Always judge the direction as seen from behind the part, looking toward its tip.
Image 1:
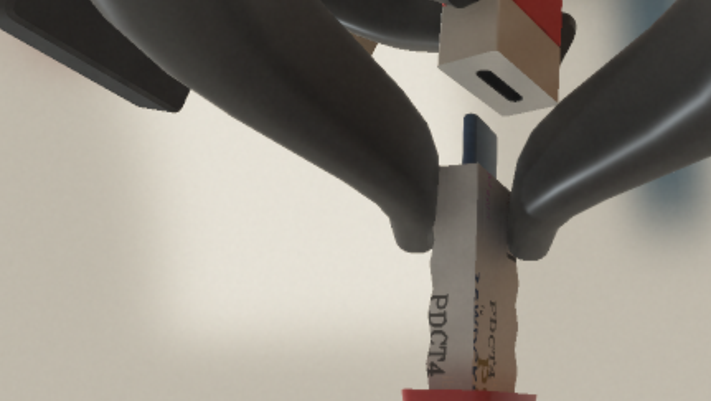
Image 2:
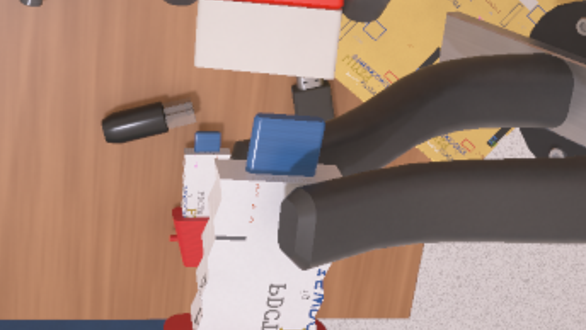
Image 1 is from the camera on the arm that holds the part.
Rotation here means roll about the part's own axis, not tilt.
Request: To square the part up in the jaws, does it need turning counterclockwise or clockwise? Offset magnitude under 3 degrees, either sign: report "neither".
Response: Clockwise
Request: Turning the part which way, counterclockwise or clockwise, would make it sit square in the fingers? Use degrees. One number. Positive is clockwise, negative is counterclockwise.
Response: 21.0
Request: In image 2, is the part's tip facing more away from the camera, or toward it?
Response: Toward
